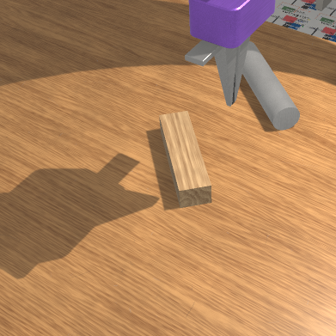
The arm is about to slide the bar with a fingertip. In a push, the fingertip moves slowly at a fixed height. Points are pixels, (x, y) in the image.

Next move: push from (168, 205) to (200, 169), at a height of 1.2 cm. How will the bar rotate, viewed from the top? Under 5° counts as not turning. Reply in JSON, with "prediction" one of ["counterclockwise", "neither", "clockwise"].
{"prediction": "counterclockwise"}
